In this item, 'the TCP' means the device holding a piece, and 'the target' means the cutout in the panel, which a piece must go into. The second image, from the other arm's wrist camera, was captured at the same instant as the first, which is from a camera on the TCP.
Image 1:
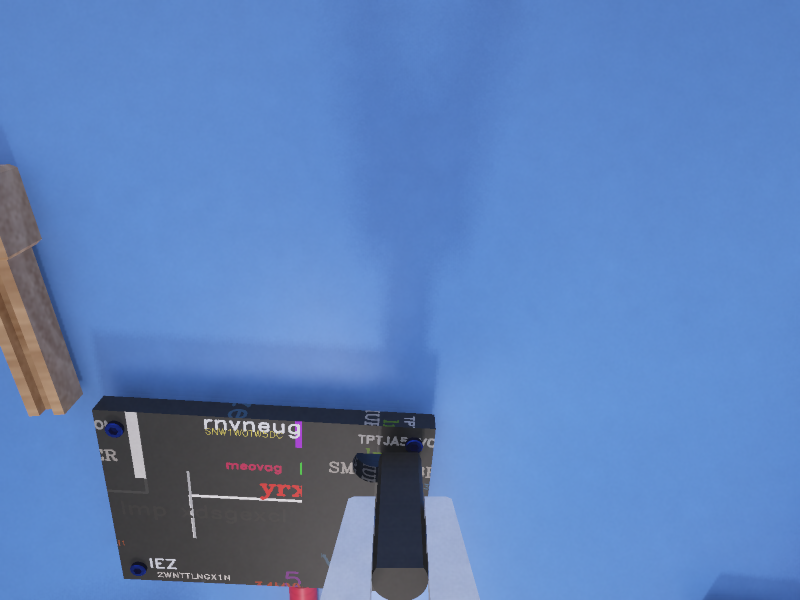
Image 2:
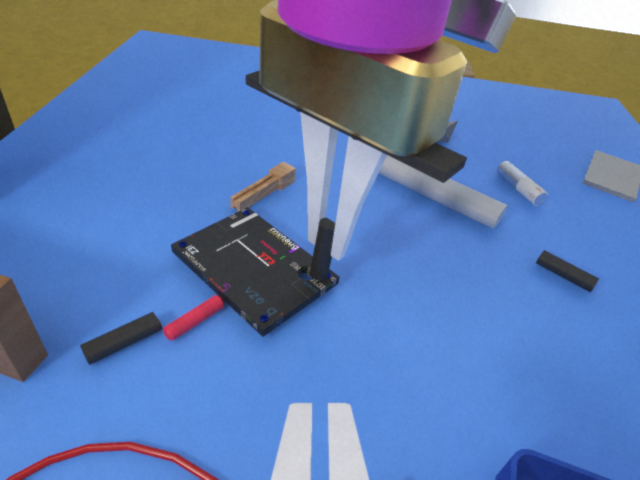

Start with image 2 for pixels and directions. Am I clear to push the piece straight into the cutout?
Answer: No. Tilt the piece's rear end 2.7 degrees to the left and 3.8 degrees nearer to the camera, pivoting on its tip. Twist it 3.9 degrees clockwise, as seen from its rear end. Shift the piece 7.1 mm to the left and 2.0 mm further from the camera. Then slide it straight in.
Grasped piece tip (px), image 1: (400, 462)
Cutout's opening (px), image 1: (375, 464)
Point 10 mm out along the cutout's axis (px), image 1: (373, 490)
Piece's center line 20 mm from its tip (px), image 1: (400, 513)
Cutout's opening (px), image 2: (307, 272)
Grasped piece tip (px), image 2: (318, 274)
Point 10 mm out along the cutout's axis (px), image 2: (308, 261)
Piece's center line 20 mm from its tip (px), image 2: (323, 249)
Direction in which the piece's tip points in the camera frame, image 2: [-0.15, 0.78, 0.61]
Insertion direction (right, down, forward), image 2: [-0.10, 0.75, 0.66]
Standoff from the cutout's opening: 2.1 mm
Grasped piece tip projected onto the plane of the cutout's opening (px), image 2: (318, 276)
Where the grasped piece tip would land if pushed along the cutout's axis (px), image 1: (400, 457)
